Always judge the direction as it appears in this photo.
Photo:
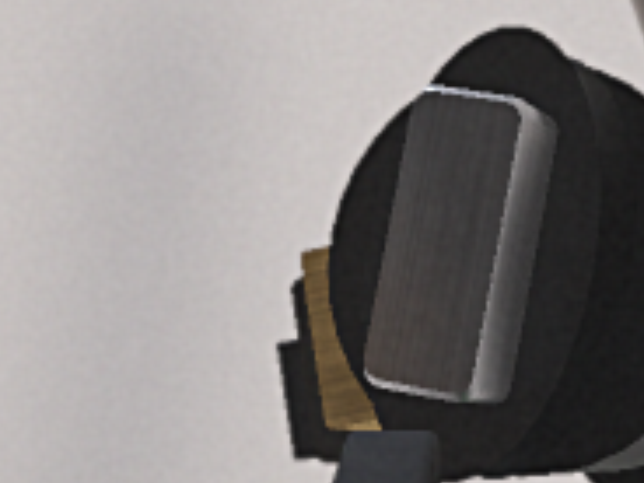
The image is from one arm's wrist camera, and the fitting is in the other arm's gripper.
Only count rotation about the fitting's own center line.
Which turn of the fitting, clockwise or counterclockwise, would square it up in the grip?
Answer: counterclockwise
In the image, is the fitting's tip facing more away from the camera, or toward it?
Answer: toward
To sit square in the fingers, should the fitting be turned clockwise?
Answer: no
